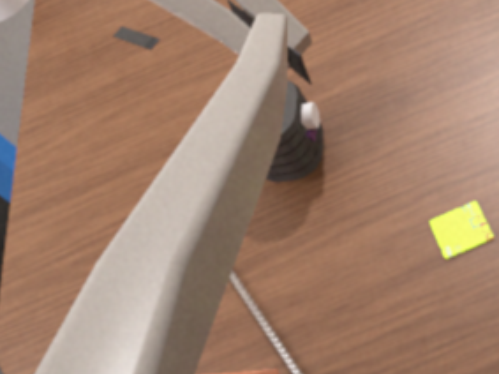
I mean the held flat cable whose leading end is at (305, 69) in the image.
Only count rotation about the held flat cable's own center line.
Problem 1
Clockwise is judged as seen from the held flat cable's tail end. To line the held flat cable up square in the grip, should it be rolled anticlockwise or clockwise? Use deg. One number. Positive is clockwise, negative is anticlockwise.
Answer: 20
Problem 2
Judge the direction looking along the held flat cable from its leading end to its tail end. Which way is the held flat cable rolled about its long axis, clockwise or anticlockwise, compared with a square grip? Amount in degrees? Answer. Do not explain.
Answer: 20 deg clockwise
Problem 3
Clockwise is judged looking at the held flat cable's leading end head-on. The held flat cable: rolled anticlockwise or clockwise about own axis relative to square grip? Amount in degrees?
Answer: 20 deg clockwise
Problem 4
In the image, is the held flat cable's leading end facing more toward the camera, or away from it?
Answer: Toward
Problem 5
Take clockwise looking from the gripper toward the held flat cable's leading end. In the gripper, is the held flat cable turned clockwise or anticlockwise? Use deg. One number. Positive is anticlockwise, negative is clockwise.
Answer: 20
